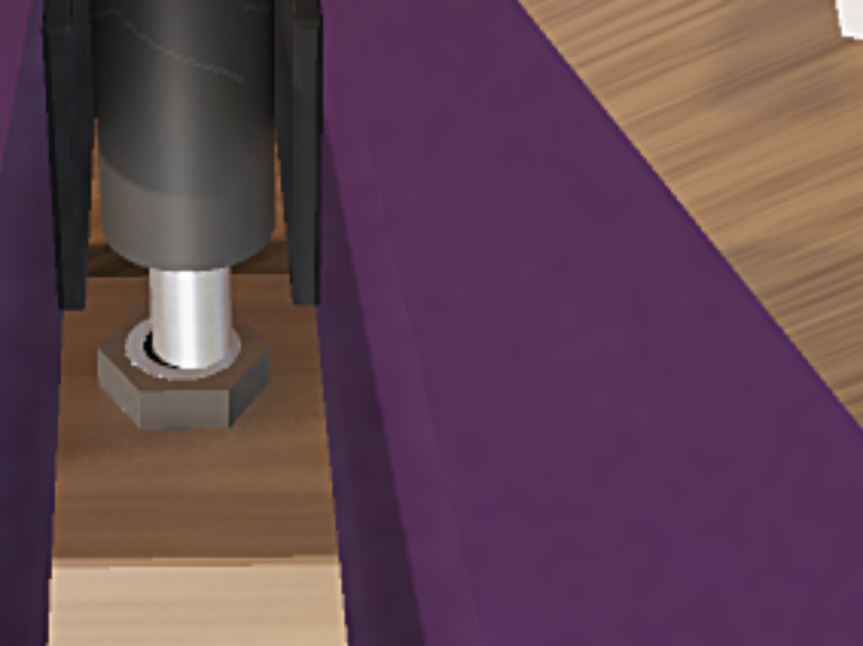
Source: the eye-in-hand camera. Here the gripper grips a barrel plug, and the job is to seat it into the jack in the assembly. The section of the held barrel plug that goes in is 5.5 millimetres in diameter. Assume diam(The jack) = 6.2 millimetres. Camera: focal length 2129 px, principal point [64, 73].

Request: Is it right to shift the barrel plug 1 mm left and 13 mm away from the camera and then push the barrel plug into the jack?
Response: Yes. It's already straight, so go ahead.
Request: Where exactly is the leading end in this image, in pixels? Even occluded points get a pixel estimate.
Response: [192, 352]
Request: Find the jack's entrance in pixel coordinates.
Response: [182, 345]
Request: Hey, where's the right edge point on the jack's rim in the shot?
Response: [223, 344]
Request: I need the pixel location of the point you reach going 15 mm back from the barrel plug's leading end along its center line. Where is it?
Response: [186, 171]
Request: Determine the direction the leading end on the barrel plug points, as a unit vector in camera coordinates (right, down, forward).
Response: [0.05, 0.86, 0.50]
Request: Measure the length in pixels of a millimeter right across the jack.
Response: 13.0
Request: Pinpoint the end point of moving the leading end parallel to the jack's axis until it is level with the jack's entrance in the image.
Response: [194, 449]
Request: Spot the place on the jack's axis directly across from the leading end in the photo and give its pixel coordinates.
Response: [180, 251]
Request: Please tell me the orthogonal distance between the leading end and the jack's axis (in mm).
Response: 13
